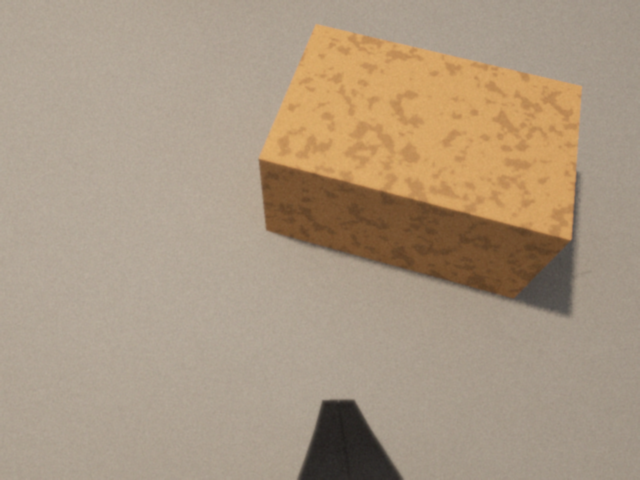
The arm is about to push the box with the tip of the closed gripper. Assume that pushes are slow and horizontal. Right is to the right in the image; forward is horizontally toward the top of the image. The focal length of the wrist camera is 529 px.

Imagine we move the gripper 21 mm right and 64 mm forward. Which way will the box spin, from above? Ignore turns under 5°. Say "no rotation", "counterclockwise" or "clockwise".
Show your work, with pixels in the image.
The push goes from (337, 420) to (403, 199).
In the image, it goes mostly up.
The center of mass is at (415, 162).
The push's line passes through the center of mass.
Pushing up, through the center of mass, slides it with almost no turn.
Answer: no rotation

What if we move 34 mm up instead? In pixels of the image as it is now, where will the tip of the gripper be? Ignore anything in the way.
(349, 390)

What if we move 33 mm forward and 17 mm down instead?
(331, 313)
